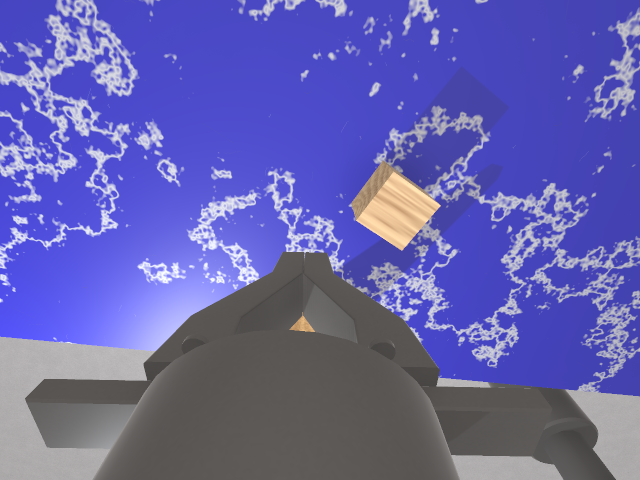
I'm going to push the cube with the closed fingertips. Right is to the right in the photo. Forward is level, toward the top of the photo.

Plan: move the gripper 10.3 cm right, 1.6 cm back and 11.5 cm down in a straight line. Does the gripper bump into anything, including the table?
No
